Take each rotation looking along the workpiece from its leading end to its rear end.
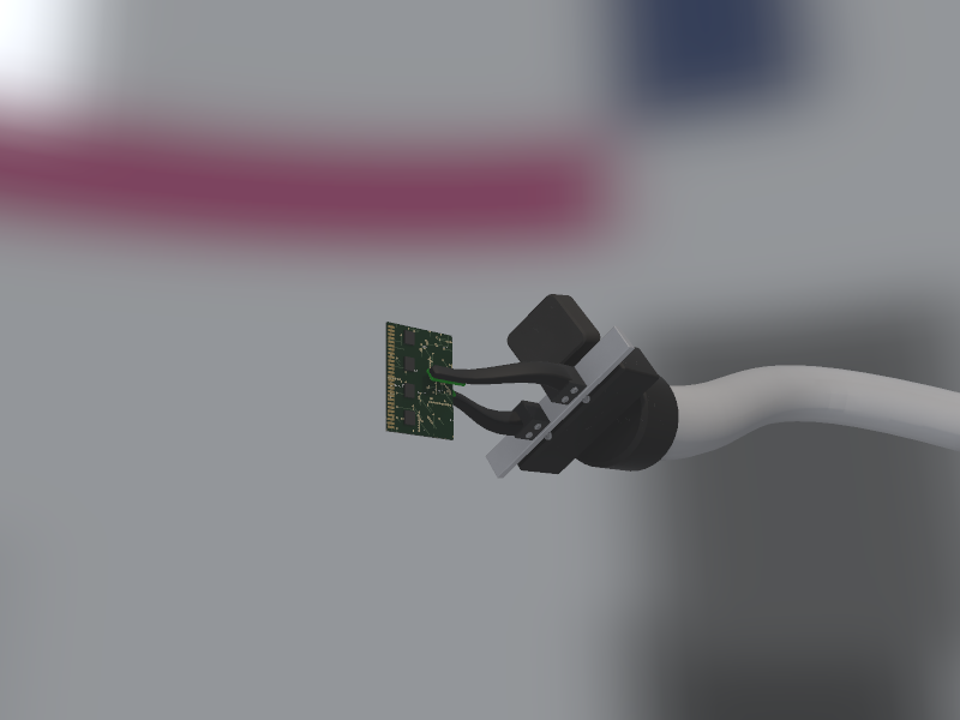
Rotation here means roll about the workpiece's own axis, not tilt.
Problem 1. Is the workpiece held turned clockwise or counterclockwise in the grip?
clockwise

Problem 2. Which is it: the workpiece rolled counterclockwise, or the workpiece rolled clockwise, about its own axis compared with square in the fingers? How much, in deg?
clockwise, 31°
